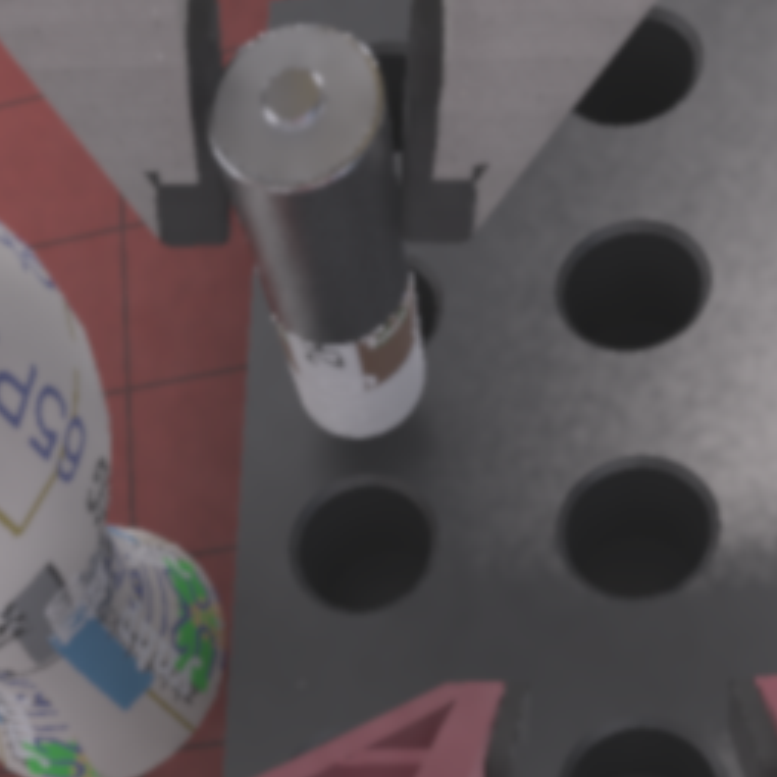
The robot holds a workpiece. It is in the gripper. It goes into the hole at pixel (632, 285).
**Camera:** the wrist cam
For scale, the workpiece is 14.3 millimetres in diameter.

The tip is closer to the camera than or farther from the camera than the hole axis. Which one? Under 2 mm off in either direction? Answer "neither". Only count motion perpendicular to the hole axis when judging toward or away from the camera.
closer
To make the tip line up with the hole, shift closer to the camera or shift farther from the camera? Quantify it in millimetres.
farther, 9.6 mm
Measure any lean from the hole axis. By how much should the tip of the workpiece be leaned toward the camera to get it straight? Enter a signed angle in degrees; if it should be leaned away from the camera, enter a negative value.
7°
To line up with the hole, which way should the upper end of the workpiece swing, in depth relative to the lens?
Away from the lens
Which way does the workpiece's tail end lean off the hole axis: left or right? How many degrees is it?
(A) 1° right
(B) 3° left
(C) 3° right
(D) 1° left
C
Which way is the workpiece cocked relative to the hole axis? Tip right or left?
left
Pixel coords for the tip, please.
x=361, y=378
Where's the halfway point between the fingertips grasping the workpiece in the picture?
x=315, y=218
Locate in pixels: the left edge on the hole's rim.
x=563, y=299
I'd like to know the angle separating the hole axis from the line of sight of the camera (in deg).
35°
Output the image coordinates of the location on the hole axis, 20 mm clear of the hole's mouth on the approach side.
x=634, y=167
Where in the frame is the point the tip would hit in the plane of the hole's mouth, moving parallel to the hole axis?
x=371, y=409
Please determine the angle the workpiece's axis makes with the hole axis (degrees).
8°
